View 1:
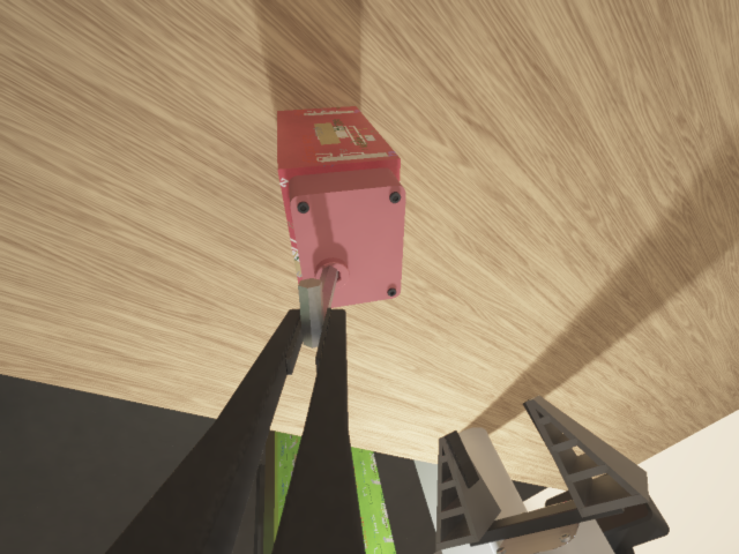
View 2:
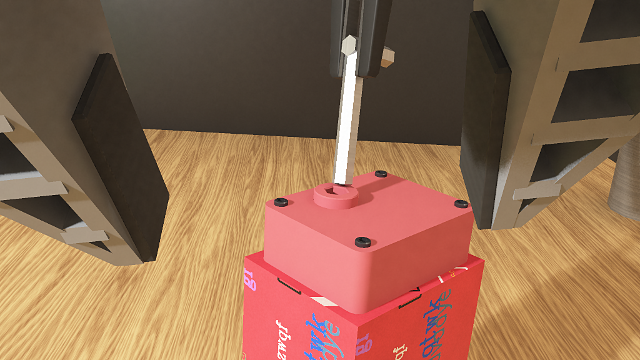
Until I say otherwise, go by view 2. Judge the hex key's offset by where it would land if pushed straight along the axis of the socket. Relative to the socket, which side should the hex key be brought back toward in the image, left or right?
Left
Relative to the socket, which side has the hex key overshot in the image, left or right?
Right
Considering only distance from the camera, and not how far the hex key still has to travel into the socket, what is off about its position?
It is too far from the camera
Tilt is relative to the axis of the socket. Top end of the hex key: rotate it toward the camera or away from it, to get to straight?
Toward
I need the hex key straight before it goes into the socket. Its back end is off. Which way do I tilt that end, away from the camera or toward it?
Toward the camera.
